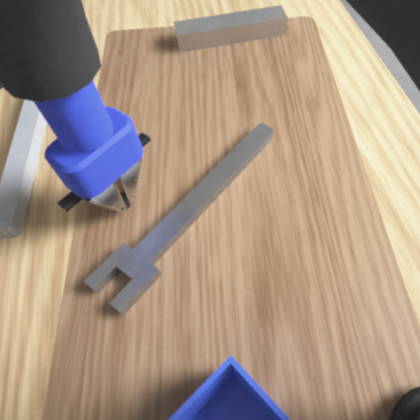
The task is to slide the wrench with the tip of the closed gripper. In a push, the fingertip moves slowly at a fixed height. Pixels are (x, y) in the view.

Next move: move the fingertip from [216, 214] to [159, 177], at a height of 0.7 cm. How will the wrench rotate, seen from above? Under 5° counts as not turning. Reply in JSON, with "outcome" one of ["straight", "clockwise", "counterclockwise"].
{"outcome": "counterclockwise"}
